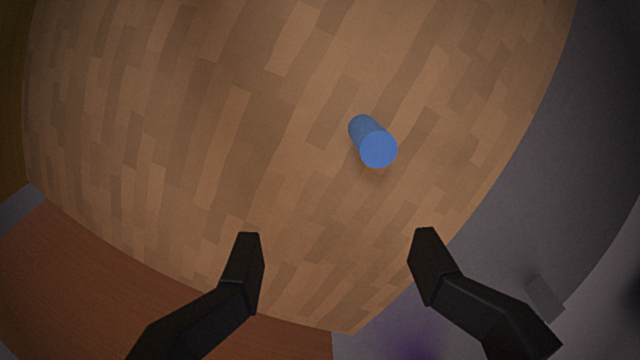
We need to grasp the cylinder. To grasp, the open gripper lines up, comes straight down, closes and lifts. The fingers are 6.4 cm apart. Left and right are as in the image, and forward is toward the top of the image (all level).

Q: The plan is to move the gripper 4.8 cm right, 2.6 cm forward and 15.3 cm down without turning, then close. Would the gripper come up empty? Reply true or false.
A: true
